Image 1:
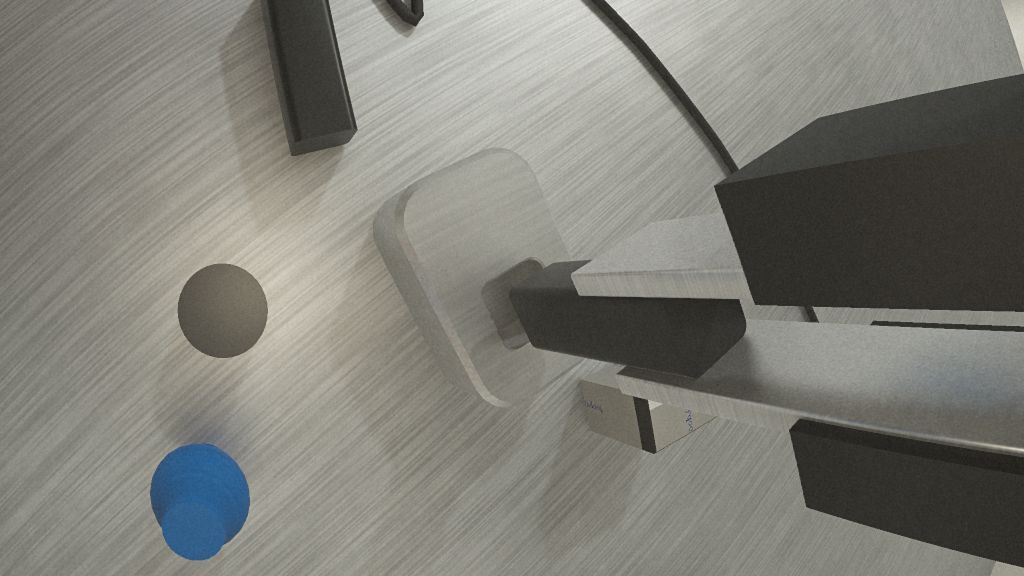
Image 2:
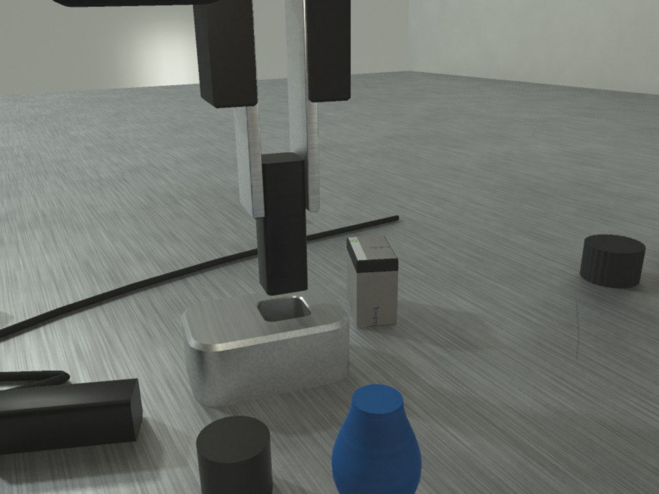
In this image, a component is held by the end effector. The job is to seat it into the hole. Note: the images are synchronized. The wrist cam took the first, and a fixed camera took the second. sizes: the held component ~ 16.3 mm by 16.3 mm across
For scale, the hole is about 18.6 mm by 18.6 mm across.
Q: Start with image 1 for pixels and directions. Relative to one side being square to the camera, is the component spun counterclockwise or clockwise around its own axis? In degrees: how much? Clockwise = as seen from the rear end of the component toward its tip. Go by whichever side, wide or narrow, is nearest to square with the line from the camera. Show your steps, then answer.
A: Across its tip, its midline runs from (533, 274) to (561, 334)
Square to the camera, that would run from (549, 270) to (545, 339)
So it's rolled about 32° counterclockwise
Answer: counterclockwise, 32°

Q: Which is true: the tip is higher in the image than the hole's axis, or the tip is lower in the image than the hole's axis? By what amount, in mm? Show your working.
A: Tip at (547, 305), hole at (524, 304)
Gap along the axis ≈ 9.6 mm
Pushed straight in, it lands at (528, 304)
Its miss has a component of 0.3 px toward the top of the picture
Scale that way ≈ 3.99 px/mm
Offset = 0.3 / 3.99 = 0.1 mm
Answer: higher, 0.1 mm

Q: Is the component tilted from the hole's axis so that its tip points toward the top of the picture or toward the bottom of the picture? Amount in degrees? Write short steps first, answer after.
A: Tip at (547, 305)
50 mm back along its center line: (706, 313)
If it were straight, that would be at (706, 313)
The difference has a component of 0.3 px toward the bottom of the picture
At about 6.23 px/mm, that's 0.3 / 6.23 = 0.0 mm
Its rear end leans asin(0.0 / 50) = 0° that way
Answer: 0°
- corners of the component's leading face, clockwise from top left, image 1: (505, 291), (559, 258), (586, 317), (535, 352)
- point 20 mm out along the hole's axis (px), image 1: (568, 306)
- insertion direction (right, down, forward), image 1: [-0.45, 0.00, 0.89]
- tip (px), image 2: (283, 285)
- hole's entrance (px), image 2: (283, 308)
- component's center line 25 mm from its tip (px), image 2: (280, 224)
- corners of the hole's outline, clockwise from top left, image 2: (255, 302), (299, 295), (313, 314), (266, 322)
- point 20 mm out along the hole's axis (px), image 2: (281, 261)
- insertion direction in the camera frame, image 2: [0.01, 0.94, 0.35]
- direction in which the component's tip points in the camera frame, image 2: [0.01, 0.94, 0.35]
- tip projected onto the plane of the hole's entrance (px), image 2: (284, 307)
